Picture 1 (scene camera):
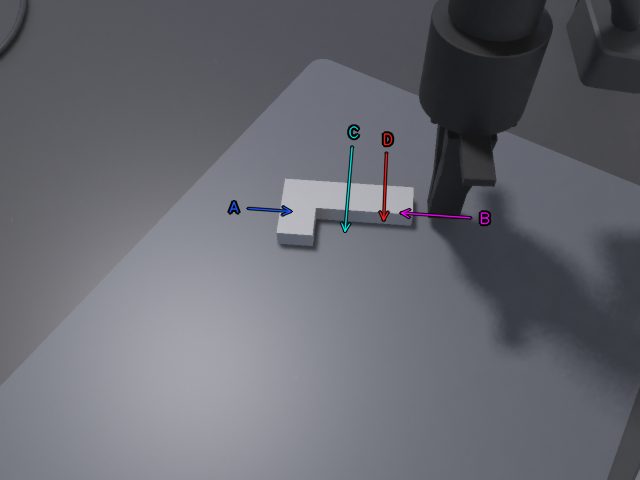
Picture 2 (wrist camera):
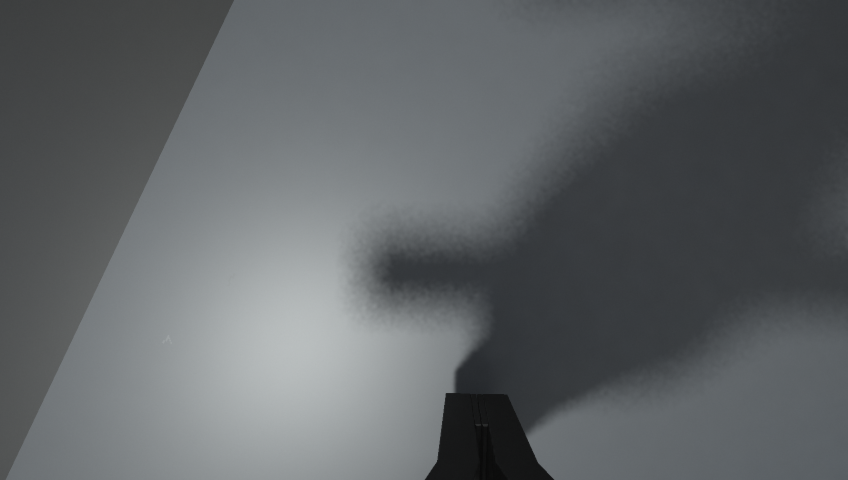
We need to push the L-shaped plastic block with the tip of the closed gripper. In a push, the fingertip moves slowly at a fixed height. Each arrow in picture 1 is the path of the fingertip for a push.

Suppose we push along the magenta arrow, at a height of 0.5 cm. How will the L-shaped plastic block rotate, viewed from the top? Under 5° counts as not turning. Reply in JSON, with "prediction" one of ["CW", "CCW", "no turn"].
{"prediction": "no turn"}
